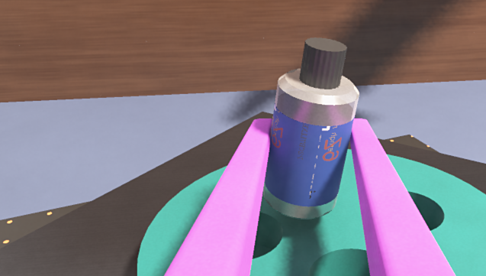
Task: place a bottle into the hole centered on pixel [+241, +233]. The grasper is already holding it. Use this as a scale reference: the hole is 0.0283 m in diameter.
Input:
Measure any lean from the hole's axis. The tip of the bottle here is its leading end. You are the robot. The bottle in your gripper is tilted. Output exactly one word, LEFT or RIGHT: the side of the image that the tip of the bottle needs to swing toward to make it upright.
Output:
RIGHT
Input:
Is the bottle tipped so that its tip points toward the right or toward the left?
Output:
Its tip points toward the left.
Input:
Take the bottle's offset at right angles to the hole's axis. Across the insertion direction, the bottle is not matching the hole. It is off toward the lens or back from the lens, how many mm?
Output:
Back from the lens, 6.2 mm.
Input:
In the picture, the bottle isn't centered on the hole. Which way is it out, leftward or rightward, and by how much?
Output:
Rightward, 20.0 mm
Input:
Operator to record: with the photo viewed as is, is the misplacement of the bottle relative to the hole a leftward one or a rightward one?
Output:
Rightward
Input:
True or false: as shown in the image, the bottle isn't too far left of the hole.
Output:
True
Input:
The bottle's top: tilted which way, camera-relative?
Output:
Toward the camera.
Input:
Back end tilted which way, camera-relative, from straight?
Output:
Toward the camera.
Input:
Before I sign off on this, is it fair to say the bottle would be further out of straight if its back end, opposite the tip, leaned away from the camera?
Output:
No
